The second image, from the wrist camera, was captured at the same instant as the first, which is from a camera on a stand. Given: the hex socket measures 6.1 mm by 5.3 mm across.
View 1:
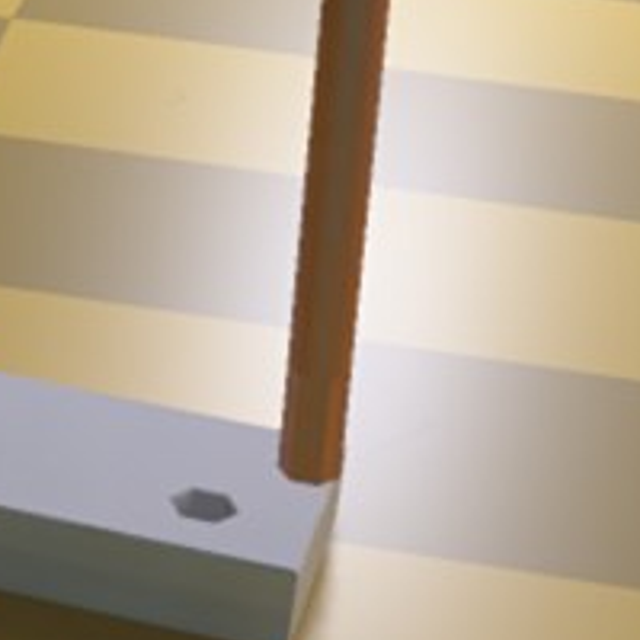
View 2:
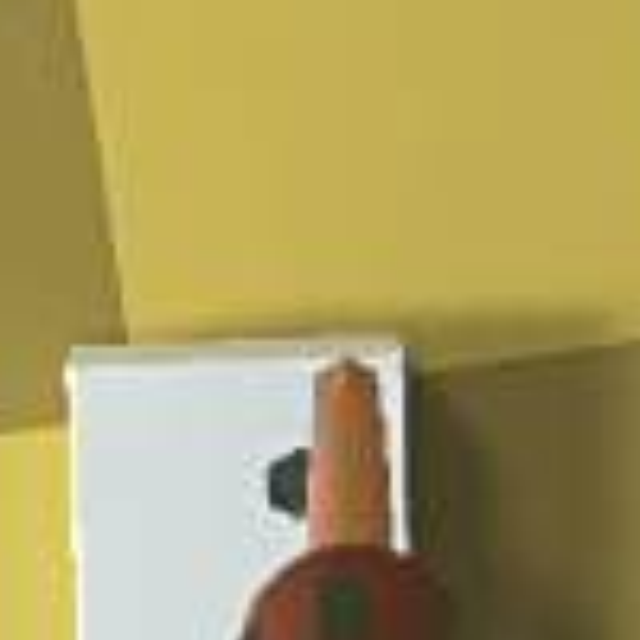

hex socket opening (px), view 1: (203, 505)
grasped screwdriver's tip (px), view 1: (308, 475)
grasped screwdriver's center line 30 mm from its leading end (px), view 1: (341, 141)
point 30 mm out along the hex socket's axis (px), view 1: (244, 193)
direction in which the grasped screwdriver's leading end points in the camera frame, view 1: [-0.04, 0.95, 0.32]
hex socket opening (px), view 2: (303, 485)
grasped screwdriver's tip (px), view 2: (346, 389)
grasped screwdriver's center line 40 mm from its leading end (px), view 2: (351, 566)
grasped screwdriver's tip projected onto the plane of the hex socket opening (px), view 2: (340, 370)
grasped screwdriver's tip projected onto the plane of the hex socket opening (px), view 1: (298, 543)
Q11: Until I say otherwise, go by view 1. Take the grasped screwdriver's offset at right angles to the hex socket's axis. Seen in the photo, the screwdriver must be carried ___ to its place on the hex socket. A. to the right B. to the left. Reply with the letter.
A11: B
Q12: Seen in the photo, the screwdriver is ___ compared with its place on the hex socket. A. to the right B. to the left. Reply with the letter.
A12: A
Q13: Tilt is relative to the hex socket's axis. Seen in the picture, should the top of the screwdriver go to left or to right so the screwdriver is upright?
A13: right
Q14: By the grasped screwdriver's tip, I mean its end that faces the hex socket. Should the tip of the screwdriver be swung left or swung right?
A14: It should be swung left.
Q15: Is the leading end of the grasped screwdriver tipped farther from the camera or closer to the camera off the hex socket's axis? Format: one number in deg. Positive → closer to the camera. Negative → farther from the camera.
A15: 4
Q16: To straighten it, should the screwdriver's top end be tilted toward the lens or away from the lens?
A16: Toward the lens, 4 degrees.
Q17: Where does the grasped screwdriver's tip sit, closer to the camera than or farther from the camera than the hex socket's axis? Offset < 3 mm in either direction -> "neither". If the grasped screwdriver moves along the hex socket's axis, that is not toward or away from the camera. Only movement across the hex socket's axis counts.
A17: closer
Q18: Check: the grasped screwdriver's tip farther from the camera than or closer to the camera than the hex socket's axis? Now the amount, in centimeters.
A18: closer, 0.42 cm
